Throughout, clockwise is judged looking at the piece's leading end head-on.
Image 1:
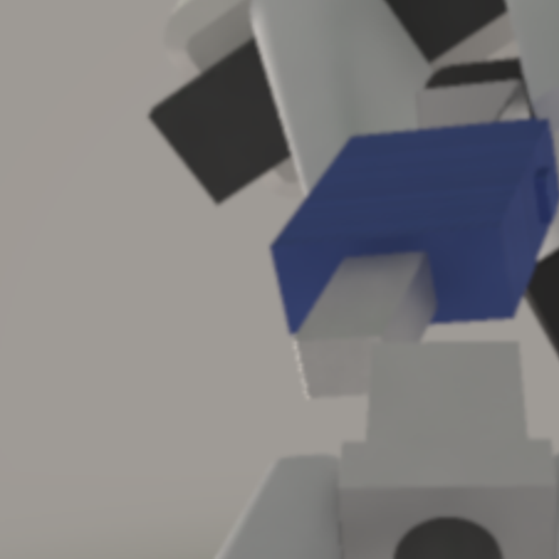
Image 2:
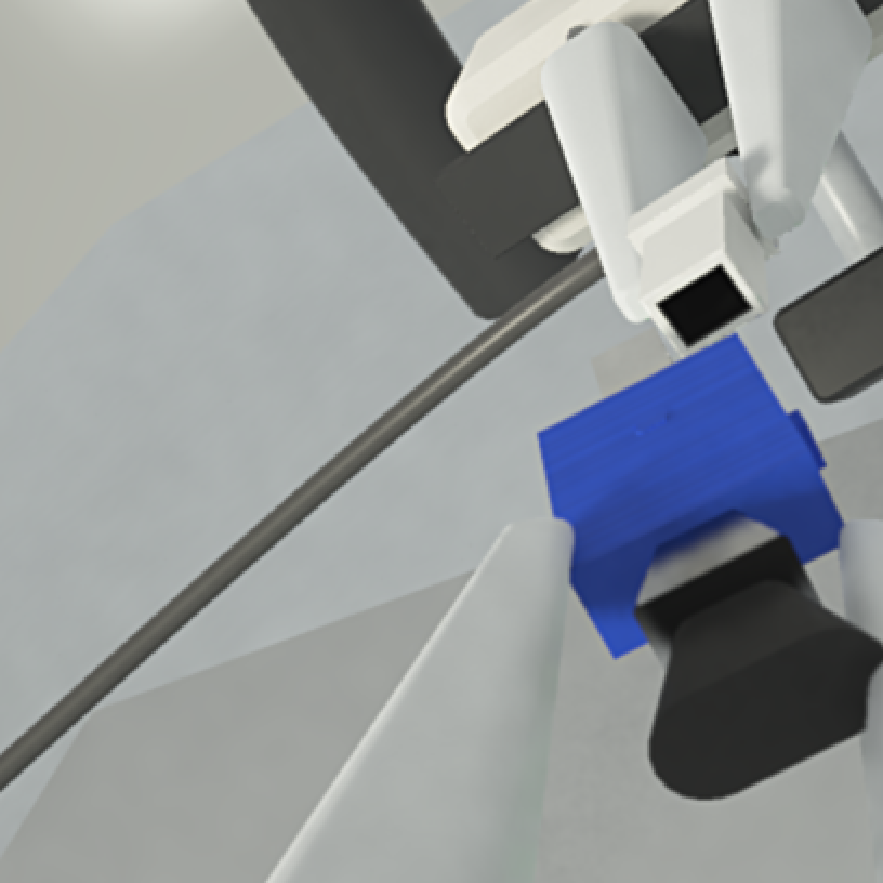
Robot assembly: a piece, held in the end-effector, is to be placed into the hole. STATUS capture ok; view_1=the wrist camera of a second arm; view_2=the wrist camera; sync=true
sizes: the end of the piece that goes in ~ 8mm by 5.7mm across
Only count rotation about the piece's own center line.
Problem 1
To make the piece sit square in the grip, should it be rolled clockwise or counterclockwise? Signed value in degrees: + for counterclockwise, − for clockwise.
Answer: 25.1
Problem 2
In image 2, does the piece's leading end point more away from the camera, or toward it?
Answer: Away
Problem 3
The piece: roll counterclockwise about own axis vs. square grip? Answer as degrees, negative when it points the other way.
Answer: -25.1
